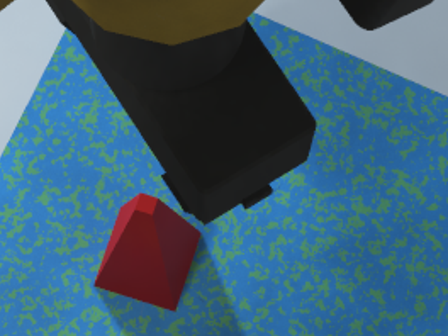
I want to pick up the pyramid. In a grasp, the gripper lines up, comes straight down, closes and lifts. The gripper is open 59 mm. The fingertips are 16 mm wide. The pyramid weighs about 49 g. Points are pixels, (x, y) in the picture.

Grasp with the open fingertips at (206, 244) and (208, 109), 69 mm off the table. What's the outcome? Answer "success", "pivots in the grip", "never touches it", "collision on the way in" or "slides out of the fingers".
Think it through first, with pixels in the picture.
Way in: clear.
Between the pads: nothing. They close 8 mm to the side of it.
Answer: never touches it
